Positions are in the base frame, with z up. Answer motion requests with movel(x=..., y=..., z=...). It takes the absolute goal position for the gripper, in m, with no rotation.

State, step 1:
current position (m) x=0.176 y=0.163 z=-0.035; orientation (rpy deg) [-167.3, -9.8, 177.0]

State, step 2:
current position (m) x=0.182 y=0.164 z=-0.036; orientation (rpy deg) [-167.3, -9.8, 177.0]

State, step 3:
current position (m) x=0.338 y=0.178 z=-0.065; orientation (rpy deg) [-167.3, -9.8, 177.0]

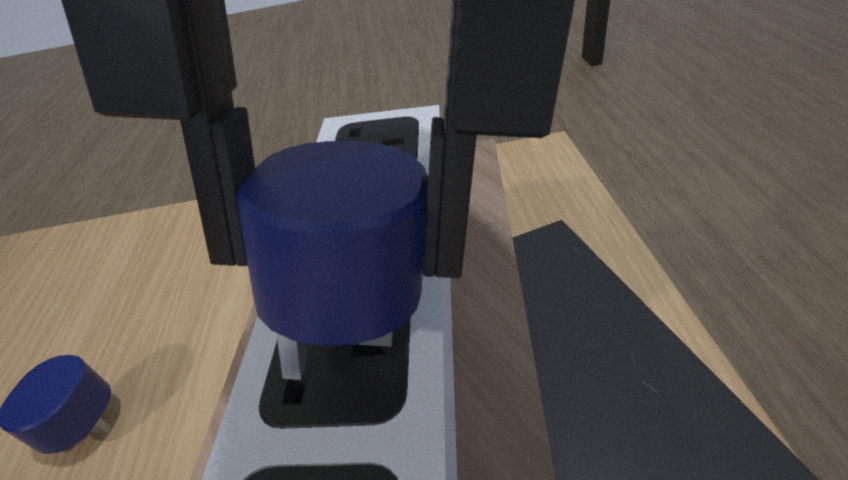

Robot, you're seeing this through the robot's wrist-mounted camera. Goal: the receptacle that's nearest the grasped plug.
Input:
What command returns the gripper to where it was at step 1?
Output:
movel(x=0.176, y=0.163, z=-0.035)
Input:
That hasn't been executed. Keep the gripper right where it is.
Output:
movel(x=0.338, y=0.178, z=-0.065)
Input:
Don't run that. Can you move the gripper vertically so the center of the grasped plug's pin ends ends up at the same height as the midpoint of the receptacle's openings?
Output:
movel(x=0.338, y=0.178, z=-0.069)
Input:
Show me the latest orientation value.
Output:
[-167.3, -9.8, 177.0]
